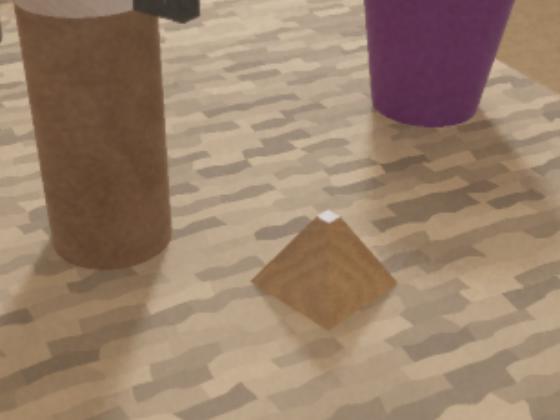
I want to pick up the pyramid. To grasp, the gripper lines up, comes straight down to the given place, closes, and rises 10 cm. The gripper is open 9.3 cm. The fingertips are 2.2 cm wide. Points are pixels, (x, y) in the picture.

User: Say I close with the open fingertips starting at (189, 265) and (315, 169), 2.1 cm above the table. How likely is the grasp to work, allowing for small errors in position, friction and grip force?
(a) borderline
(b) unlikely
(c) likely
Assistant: b
